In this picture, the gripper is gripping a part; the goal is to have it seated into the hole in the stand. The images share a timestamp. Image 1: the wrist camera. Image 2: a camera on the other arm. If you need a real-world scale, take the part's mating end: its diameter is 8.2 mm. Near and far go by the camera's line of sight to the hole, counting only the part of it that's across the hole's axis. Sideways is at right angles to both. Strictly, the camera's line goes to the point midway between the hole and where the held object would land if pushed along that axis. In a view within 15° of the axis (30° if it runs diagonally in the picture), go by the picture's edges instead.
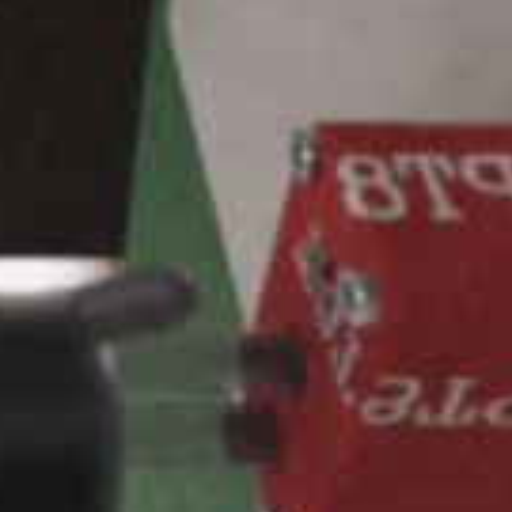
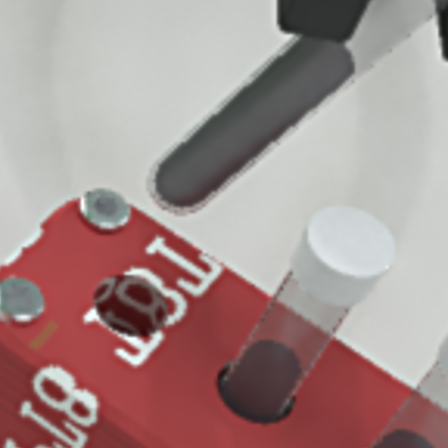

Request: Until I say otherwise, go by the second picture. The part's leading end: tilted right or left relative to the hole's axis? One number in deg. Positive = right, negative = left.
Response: -16
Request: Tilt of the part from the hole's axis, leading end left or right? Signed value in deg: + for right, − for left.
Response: -16
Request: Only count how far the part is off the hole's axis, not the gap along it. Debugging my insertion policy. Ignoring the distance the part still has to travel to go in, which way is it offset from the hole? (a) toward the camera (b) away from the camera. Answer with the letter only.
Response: b
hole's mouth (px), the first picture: (321, 277)
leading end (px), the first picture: (198, 290)
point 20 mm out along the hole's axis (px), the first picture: (166, 276)
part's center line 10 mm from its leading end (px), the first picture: (121, 309)
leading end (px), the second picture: (164, 197)
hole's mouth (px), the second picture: (130, 305)
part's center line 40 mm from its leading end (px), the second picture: (367, 21)
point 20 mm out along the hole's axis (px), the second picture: (174, 216)
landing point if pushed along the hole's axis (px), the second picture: (127, 273)
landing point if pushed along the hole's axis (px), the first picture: (336, 291)
